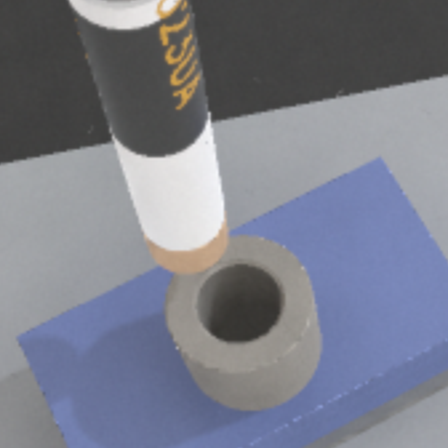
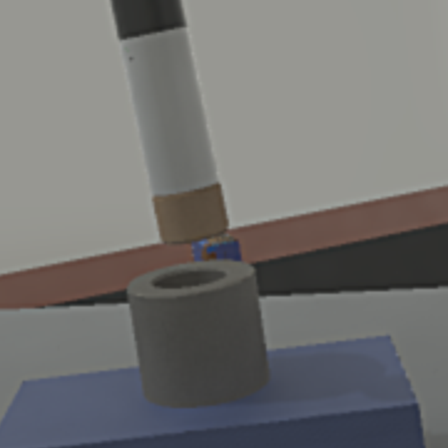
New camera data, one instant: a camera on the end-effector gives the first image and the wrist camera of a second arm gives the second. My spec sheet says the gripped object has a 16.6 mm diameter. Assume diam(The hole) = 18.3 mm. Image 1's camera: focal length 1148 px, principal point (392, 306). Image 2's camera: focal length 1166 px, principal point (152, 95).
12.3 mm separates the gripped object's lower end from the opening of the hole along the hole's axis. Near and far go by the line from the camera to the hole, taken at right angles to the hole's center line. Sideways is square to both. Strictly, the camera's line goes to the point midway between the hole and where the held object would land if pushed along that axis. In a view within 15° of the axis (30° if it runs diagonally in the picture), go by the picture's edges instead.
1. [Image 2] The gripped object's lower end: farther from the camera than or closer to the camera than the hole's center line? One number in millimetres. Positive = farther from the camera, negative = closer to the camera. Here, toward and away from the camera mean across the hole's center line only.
-12.5
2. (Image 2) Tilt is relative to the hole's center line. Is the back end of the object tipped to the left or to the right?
left
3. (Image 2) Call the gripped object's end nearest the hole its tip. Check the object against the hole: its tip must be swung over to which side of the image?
Left
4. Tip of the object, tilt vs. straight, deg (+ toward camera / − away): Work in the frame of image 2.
2.2°
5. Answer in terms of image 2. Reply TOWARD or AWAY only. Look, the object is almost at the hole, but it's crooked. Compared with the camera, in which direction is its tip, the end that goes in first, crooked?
TOWARD
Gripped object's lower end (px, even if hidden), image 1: (188, 239)
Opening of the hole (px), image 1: (238, 301)
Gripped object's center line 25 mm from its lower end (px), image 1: (174, 181)
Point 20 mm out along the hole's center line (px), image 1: (225, 262)
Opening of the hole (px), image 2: (190, 277)
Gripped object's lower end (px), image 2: (195, 236)
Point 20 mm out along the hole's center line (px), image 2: (178, 197)
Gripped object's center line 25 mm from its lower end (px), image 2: (174, 132)
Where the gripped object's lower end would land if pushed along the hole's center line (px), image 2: (203, 287)
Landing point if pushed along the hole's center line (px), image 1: (198, 263)
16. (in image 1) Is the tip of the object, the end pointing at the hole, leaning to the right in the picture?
No
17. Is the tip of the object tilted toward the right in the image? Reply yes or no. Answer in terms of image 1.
no
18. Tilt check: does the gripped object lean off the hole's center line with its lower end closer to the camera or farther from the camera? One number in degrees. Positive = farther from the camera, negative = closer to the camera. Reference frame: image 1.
1.5
